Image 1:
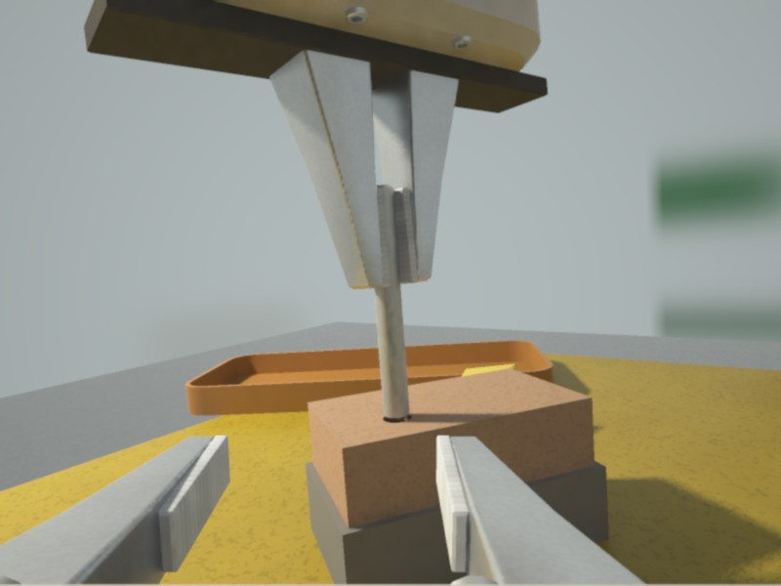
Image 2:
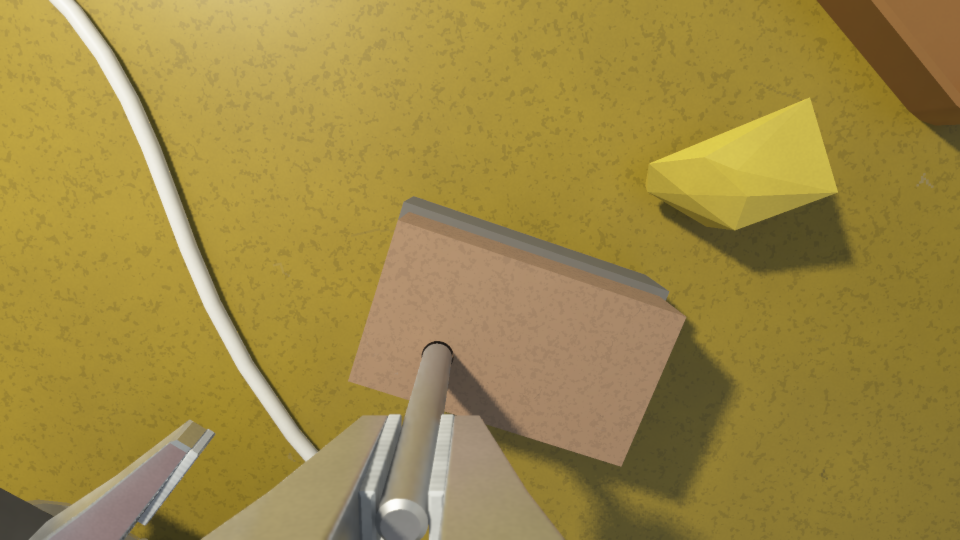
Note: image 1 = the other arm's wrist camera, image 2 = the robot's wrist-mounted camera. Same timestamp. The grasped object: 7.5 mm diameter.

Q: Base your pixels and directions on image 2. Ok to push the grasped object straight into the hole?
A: Yes. It's lined up and straight, so guide it straight in.
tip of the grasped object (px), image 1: (396, 416)
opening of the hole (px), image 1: (397, 417)
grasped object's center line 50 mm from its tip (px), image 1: (384, 242)
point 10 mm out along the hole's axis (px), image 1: (394, 383)
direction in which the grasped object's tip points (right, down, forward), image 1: [0.07, 0.99, 0.09]
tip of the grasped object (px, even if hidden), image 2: (437, 356)
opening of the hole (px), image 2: (437, 356)
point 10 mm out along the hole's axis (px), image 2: (434, 371)
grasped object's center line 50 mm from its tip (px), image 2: (414, 464)
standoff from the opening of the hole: 0 mm
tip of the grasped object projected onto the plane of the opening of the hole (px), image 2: (437, 355)
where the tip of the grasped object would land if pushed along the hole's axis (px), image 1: (397, 417)
